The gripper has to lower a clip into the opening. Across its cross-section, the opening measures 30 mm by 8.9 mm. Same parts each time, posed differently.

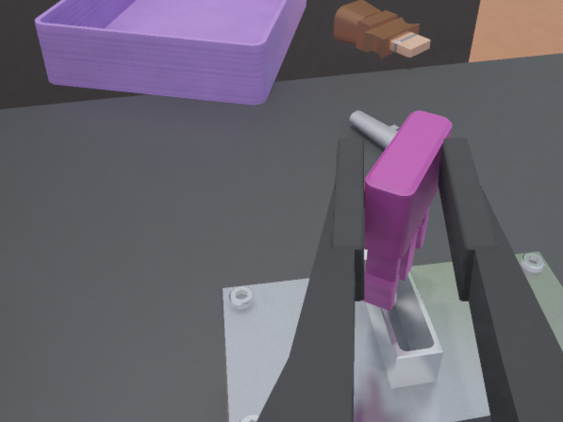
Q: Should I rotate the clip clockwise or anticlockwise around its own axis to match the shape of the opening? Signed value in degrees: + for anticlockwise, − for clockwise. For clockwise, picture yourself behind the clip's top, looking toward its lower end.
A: 36

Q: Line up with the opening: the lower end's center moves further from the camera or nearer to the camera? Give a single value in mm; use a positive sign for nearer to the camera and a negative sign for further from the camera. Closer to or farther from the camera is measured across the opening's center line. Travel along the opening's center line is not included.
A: 0.7
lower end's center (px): [394, 269]
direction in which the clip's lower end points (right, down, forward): [-0.07, 0.83, 0.55]

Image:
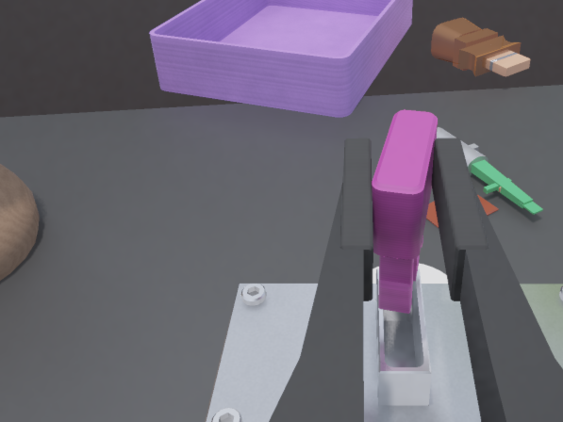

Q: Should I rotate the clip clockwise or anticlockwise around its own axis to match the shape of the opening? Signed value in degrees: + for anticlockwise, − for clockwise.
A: 12

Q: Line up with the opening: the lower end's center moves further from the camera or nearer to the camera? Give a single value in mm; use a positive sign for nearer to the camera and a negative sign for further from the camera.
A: 7.5
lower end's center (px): [402, 272]
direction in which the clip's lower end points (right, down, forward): [0.01, 0.85, 0.52]

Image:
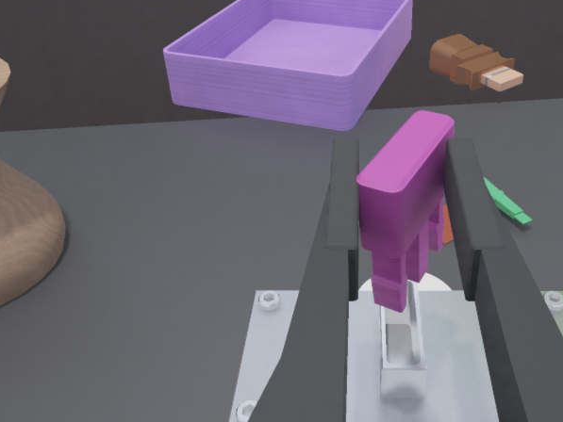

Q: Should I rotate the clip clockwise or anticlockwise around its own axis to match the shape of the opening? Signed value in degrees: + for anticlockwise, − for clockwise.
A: 28

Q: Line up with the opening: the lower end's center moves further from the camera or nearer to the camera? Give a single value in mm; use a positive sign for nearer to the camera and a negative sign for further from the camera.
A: -6.2
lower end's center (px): [409, 272]
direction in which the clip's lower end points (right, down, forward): [0.05, 0.85, 0.52]

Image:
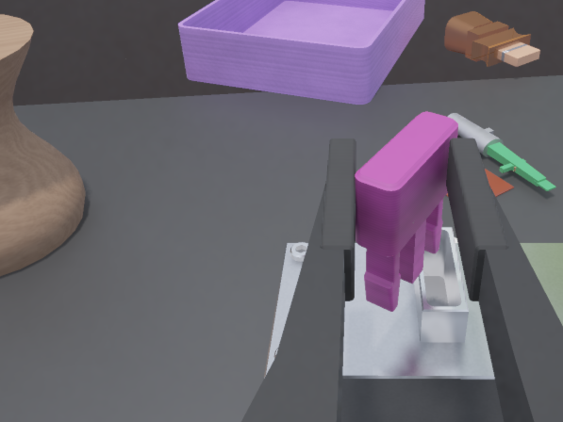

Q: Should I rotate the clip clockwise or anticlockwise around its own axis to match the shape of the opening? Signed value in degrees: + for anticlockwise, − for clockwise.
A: 31

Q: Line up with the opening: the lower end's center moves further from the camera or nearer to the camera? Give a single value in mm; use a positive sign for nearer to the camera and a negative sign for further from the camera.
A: -13.8
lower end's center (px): [404, 272]
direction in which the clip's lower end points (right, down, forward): [0.01, 0.86, 0.52]

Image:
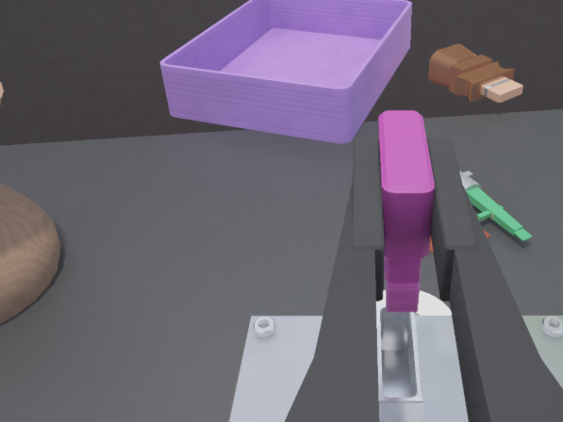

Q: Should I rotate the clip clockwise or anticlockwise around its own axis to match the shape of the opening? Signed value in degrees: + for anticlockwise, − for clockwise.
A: 0

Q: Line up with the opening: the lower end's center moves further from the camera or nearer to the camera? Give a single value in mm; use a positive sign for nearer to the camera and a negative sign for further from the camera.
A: -0.1
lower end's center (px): [399, 272]
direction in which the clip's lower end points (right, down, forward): [0.01, 0.86, 0.52]

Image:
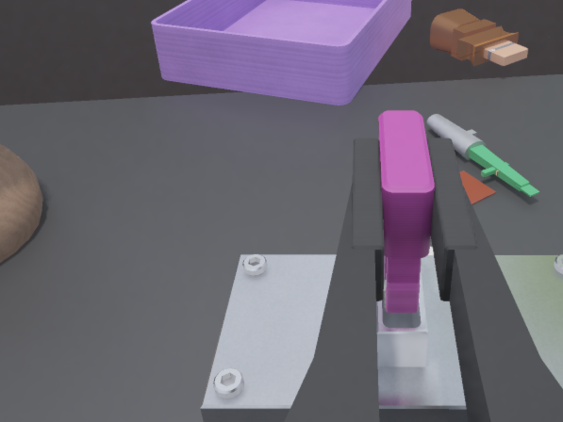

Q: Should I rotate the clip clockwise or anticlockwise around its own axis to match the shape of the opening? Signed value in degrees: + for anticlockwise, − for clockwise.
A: 0

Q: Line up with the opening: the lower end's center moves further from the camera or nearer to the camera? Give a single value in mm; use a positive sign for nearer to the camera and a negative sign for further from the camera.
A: 0.3
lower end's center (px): [399, 272]
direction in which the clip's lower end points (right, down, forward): [0.01, 0.86, 0.52]

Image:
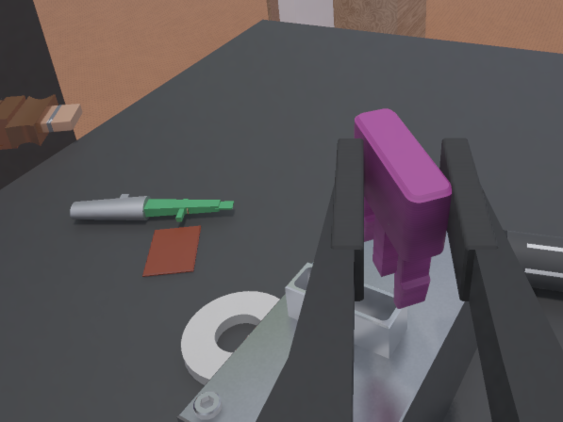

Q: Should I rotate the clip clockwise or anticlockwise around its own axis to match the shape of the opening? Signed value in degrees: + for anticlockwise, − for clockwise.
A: 40

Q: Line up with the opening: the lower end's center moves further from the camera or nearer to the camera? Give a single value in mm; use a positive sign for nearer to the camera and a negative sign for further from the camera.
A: -7.5
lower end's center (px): [390, 266]
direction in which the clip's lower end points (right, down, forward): [-0.03, 0.81, 0.59]

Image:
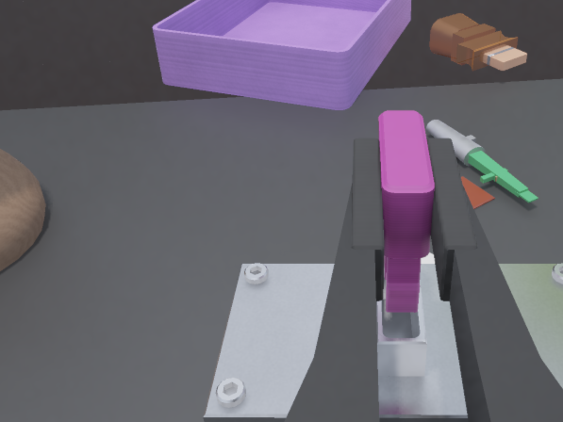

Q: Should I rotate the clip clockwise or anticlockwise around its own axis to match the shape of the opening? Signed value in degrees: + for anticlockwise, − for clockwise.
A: 0

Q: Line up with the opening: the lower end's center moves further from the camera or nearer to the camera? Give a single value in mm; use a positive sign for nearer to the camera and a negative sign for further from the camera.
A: 0.0
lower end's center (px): [399, 272]
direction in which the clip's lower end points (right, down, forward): [0.01, 0.86, 0.52]
